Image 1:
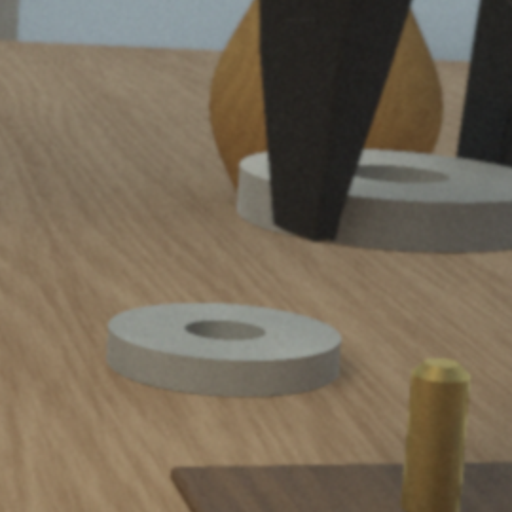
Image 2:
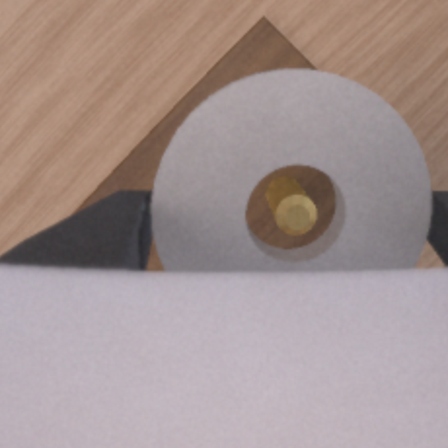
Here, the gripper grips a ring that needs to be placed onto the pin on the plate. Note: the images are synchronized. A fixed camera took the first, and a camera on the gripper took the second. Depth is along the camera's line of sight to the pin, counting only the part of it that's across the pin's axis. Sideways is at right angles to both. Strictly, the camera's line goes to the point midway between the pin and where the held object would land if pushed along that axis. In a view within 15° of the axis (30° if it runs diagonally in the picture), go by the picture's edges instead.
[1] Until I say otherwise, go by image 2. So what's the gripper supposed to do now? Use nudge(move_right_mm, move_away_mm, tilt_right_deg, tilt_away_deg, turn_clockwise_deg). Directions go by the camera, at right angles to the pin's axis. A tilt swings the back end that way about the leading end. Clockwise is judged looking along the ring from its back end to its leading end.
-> nudge(0.0, 9.8, 0, 0, 0)

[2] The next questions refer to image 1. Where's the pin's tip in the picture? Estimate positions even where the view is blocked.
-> x=442, y=362

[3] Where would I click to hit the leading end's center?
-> x=391, y=221

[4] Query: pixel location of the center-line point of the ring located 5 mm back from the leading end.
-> x=393, y=190

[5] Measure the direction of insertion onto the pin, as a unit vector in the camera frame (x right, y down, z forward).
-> [-0.07, 0.99, 0.13]

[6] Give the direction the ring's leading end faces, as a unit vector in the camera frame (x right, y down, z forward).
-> [-0.07, 0.99, 0.13]

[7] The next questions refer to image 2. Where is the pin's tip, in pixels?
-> x=297, y=217

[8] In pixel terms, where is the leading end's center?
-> x=290, y=204

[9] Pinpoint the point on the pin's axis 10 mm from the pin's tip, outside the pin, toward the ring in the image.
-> x=304, y=229

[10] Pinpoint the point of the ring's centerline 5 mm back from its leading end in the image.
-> x=293, y=210

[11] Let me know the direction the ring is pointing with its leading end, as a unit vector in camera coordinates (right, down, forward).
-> [-0.04, -0.12, 0.99]

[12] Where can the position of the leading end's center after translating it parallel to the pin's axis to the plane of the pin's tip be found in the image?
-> x=276, y=180

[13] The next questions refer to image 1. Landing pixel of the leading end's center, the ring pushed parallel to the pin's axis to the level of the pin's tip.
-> x=381, y=358
